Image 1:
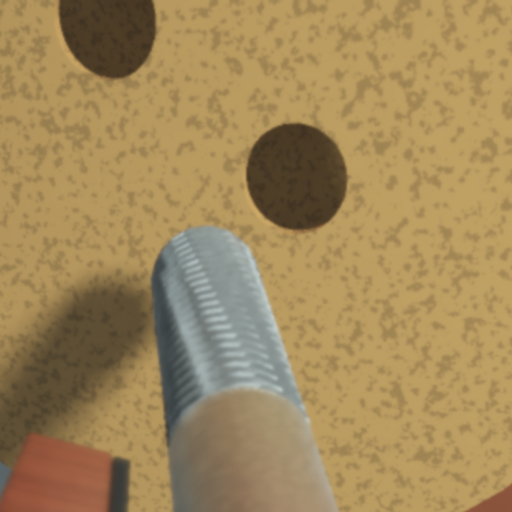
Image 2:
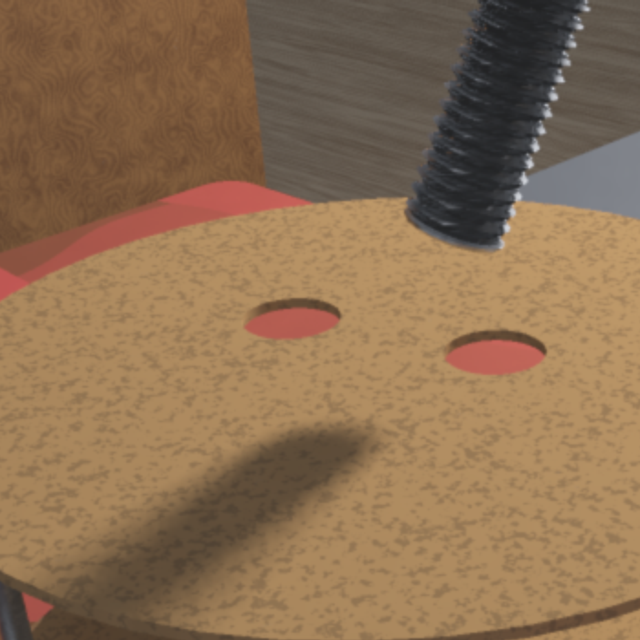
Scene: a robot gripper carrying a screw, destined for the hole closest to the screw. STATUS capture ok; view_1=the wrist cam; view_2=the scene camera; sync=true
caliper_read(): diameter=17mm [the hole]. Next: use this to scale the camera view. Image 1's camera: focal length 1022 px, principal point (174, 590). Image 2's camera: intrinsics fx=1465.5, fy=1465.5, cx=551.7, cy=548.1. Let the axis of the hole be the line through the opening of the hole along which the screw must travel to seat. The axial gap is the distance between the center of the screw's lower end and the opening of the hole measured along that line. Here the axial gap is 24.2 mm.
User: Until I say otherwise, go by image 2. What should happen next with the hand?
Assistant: Swing the screw's rear end 21° to the left and 5° nearer to the camera, pivoting on its tip. Move the screw 6.0 mm to the right and 9.2 mm further from the camera. Then slide it straight in.
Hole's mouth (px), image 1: (294, 180)
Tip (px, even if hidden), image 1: (203, 277)
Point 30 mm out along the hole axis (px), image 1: (244, 240)
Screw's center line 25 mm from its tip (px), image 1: (218, 345)
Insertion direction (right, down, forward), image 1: [0.31, -0.58, 0.75]
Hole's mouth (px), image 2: (494, 351)
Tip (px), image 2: (452, 232)
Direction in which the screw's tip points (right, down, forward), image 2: [-0.35, 0.83, 0.43]
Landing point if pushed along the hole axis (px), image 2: (458, 377)
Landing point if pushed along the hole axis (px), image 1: (246, 226)
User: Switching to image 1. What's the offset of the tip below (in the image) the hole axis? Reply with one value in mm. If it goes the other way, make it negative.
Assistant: +8.1
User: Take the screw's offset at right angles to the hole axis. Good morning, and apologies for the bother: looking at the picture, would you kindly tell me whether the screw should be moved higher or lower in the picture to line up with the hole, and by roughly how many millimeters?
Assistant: Higher, by 8.1 mm
